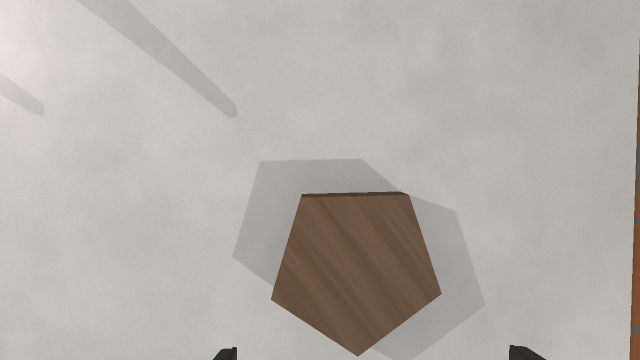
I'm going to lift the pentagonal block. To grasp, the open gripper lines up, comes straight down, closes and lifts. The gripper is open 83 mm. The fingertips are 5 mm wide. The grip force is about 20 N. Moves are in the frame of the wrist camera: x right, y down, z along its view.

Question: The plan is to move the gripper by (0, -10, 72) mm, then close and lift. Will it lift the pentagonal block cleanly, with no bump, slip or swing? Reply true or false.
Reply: true

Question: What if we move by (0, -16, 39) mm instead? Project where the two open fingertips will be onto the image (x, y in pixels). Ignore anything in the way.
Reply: (258, 269) and (459, 269)

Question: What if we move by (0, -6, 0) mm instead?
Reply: (237, 334) and (508, 332)
